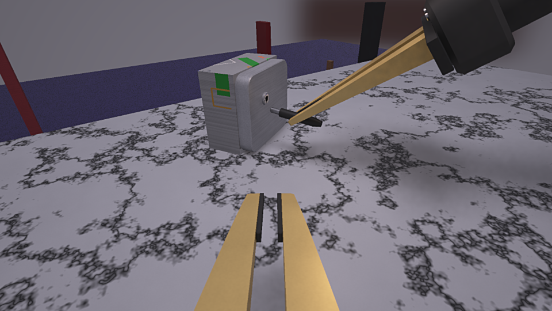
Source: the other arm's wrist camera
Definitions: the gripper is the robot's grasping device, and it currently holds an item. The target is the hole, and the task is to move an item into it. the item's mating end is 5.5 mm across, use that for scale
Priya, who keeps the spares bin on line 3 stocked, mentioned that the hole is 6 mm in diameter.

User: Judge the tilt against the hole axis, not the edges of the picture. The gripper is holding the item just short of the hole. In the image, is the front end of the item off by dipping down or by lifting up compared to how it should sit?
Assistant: up
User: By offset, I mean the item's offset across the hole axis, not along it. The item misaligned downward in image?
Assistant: Yes
